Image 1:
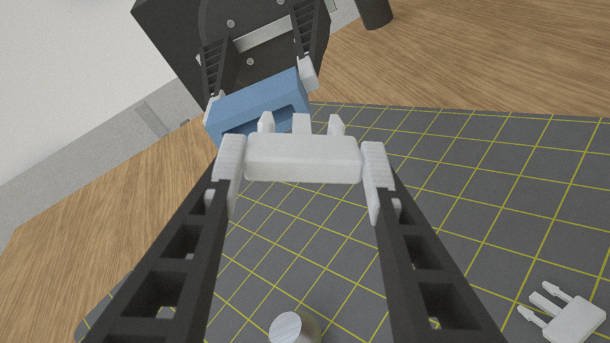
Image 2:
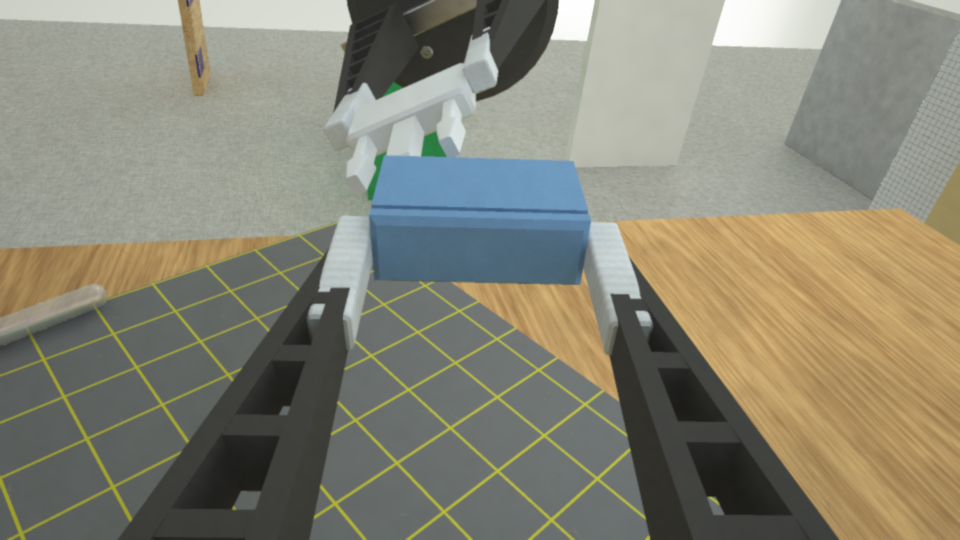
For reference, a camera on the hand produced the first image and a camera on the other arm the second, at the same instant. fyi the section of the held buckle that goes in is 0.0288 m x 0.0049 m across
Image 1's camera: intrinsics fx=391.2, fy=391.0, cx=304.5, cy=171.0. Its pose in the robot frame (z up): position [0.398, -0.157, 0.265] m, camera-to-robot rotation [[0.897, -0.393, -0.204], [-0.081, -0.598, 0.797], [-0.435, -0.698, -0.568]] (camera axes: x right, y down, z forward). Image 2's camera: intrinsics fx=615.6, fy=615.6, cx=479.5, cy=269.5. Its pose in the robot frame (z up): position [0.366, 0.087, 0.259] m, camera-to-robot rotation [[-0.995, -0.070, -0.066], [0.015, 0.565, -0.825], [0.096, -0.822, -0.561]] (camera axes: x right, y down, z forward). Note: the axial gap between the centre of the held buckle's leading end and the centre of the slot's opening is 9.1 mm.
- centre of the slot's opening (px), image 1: (258, 124)
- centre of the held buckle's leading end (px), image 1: (300, 119)
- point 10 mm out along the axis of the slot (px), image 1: (257, 137)
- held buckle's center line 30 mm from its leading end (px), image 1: (303, 163)
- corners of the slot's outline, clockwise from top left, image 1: (220, 133), (291, 103), (297, 115), (227, 144)
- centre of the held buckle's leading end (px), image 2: (401, 166)
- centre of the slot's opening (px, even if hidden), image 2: (478, 188)
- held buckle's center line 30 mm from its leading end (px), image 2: (413, 106)
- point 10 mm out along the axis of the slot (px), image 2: (477, 166)
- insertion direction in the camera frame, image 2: [0.01, 0.59, -0.80]
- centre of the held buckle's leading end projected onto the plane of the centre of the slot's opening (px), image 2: (397, 186)
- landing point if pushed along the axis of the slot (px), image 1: (299, 107)
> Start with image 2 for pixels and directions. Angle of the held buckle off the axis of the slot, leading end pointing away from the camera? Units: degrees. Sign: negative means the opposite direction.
+4
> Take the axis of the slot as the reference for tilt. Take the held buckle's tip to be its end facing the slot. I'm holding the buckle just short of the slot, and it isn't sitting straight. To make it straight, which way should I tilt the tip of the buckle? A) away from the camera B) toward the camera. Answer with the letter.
B
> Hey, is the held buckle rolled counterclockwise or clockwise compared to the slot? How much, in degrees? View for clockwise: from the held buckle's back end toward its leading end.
clockwise, 26°
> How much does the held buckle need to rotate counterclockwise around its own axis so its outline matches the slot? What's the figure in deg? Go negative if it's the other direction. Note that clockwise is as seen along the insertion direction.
+26
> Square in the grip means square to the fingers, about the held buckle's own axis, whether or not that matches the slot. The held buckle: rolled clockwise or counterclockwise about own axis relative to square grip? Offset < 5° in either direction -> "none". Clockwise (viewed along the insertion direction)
none
